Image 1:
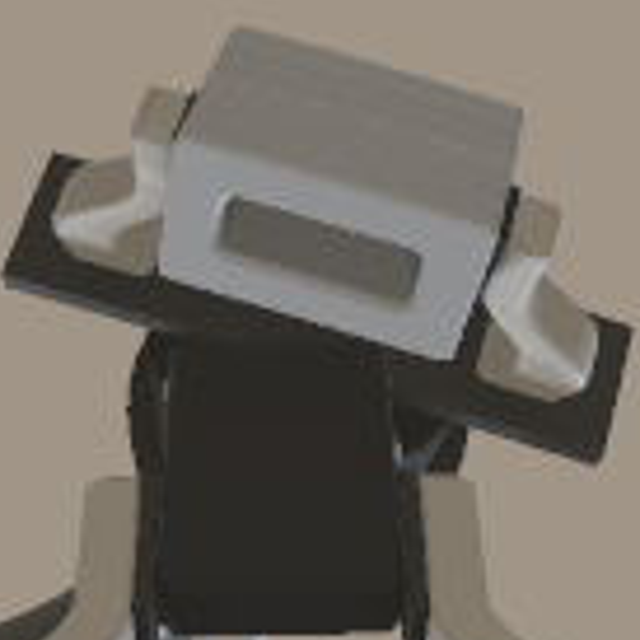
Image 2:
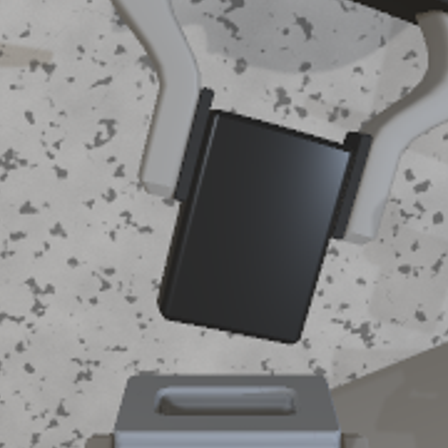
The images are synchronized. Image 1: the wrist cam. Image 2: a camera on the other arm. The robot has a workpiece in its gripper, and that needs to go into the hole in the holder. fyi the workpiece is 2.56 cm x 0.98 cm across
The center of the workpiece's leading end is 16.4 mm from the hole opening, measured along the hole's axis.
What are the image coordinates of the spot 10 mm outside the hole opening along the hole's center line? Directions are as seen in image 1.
[297, 310]
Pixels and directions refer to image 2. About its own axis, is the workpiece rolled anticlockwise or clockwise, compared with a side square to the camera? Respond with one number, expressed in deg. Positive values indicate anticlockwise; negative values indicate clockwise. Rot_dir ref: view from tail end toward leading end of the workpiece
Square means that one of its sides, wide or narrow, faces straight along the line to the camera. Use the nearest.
+14
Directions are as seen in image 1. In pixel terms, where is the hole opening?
[317, 255]
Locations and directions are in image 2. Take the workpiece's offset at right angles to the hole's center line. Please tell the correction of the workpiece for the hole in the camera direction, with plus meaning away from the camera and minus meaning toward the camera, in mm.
+3.4 mm
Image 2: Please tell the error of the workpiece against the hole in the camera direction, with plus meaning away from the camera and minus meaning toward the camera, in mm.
-3.4 mm
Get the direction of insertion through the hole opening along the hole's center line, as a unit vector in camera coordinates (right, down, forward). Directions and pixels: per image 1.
[0.26, -0.79, 0.56]
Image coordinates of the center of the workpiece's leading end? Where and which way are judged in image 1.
[279, 365]
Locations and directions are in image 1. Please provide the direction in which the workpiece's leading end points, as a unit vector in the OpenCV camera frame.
[-0.01, -0.78, 0.63]
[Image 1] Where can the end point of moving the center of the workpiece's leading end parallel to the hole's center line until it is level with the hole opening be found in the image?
[312, 273]
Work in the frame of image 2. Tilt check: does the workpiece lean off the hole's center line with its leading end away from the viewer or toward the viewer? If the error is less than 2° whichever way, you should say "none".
toward
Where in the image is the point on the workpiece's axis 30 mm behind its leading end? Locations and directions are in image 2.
[271, 162]
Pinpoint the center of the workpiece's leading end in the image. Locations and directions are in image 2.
[226, 326]
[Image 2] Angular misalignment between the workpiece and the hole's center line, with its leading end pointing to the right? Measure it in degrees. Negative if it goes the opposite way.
-14
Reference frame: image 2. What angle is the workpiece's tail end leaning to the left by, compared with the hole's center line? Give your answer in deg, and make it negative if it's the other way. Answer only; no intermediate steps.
-14
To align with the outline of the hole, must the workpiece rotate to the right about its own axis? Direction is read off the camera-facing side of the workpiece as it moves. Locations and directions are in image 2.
no
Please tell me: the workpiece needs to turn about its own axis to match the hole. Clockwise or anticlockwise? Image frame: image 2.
clockwise
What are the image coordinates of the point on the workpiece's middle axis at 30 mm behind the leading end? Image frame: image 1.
[280, 564]
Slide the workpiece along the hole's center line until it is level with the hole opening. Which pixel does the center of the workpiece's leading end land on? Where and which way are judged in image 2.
[226, 408]
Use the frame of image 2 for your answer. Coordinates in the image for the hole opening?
[227, 400]
